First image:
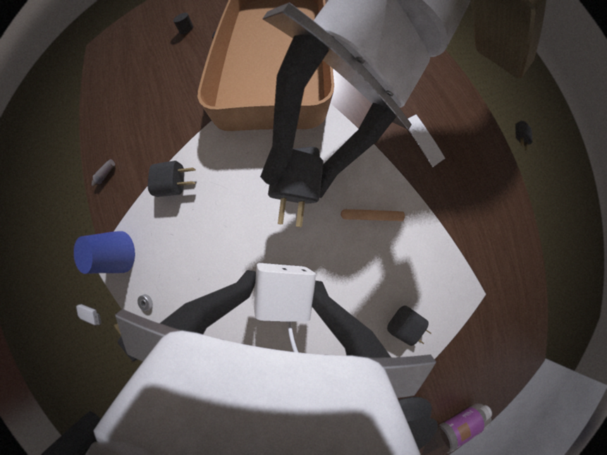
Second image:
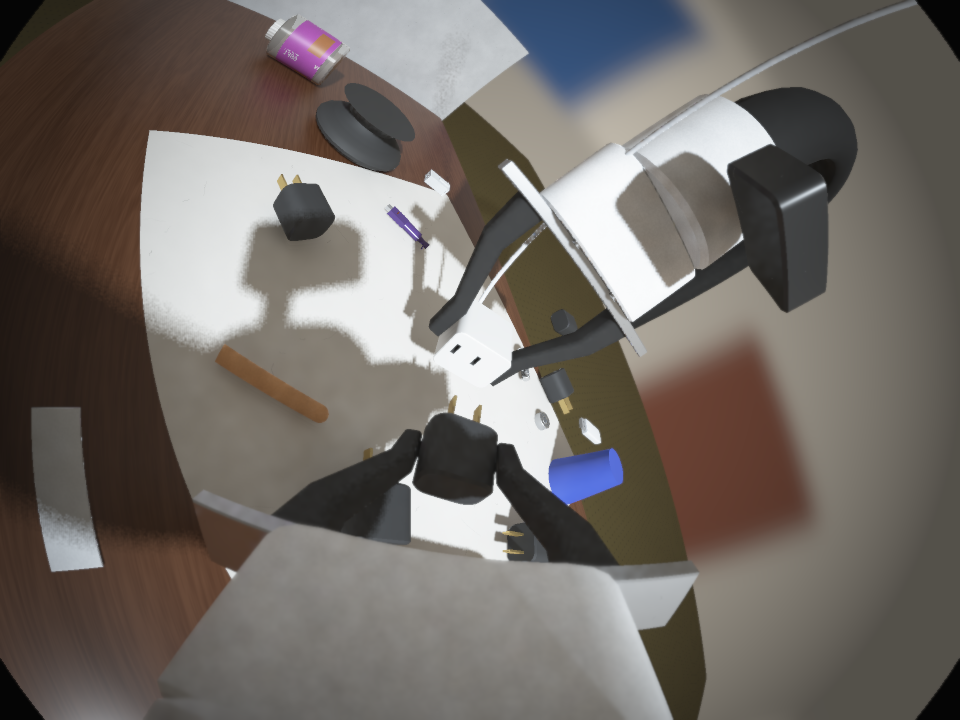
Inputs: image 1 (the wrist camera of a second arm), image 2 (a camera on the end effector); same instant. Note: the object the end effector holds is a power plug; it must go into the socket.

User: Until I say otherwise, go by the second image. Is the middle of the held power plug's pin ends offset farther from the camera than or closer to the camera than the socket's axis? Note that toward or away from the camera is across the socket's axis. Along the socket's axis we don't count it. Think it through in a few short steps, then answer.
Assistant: The second image: leading end at (465,403), socket at (465,355)
The first image: leading end at (289,225), socket at (294,269)
Let g be the gap along the axis, d the offset away from the second image's camera, and s the offset to the right in the second image
s ≈ 4.3 mm
In the second image it looks 22.1 mm out along the axis: 0.71 g + 0.7 d - 0.01 s = 22.1
In the first image it looks 26.9 mm out along the axis: 0.99 g + 0.12 d - 0.11 s = 26.9
Solving: g = 27.2 mm, d = 4.1 mm
Answer: Farther
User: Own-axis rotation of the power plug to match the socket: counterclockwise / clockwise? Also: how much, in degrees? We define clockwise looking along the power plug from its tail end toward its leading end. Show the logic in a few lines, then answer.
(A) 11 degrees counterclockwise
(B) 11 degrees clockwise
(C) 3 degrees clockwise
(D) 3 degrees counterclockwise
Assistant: Across its leading end, its midline runs from (452,397) to (479,408)
Matched to the socket, that would run from (453,396) to (477,409)
So it's rolled about 11° counterclockwise
Answer: B
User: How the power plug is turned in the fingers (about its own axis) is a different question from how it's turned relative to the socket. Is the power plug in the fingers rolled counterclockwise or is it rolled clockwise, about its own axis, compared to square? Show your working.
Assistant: Across its leading end, its midline runs from (452,397) to (479,408)
Square in the fingers, that would run from (451,400) to (480,405)
So it's rolled about 19° clockwise
Answer: Clockwise
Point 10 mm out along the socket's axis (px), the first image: (296,254)
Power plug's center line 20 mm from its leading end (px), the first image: (293,194)
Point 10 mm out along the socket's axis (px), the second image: (462,369)
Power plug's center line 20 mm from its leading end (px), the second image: (460,438)
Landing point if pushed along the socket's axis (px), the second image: (472,361)
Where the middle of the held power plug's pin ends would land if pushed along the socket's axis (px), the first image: (285,268)
